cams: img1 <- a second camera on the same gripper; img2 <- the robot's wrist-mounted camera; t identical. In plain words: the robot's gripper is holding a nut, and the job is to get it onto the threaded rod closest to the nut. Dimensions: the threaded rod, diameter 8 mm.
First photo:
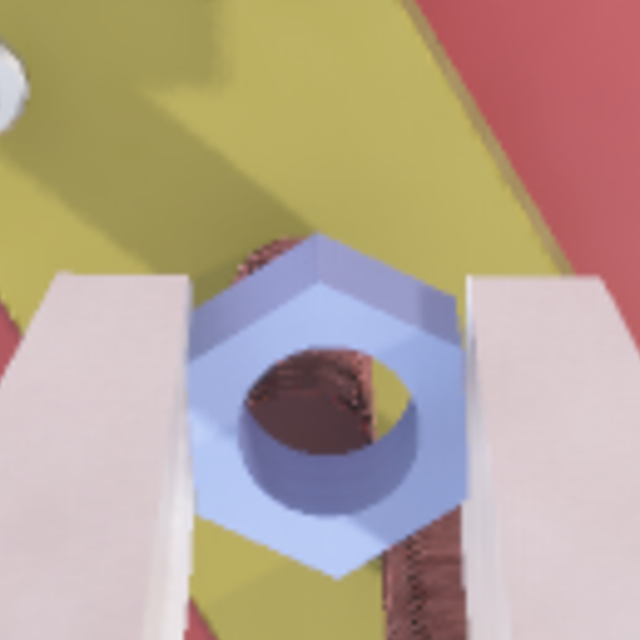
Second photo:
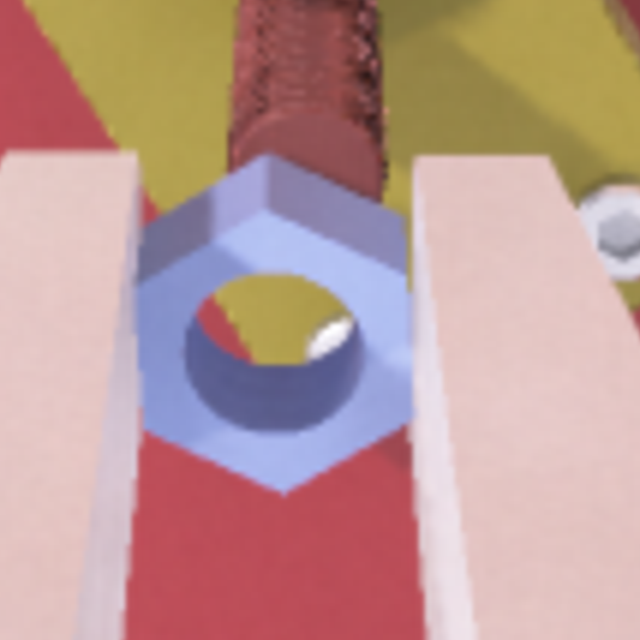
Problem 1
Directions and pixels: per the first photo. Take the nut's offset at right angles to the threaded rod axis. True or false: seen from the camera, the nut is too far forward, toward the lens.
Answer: True
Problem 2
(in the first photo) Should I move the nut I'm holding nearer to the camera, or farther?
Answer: I should move it farther.
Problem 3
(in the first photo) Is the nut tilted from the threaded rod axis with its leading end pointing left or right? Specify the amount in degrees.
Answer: 0°
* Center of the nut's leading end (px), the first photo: (326, 374)
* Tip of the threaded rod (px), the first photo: (297, 464)
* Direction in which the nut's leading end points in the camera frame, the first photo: [0.00, -0.26, 0.97]
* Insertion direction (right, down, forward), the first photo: [0.01, -0.25, 0.97]
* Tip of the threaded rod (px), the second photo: (306, 181)
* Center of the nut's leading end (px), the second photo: (276, 288)
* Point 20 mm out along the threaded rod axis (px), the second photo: (305, 381)
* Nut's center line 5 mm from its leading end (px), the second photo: (274, 336)
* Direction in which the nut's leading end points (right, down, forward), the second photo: [0.03, -0.31, 0.95]
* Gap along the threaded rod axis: 1.2 mm
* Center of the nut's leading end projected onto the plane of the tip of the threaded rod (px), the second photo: (277, 277)
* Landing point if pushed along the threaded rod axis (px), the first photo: (326, 365)
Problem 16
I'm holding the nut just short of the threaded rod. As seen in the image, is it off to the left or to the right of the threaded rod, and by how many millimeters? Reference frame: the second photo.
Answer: To the left, 1.4 mm
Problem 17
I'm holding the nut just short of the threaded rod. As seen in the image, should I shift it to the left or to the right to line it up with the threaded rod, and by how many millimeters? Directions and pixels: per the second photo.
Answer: To the right, 1.4 mm
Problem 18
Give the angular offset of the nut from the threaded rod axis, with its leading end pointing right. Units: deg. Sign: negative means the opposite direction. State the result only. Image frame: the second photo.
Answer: 0
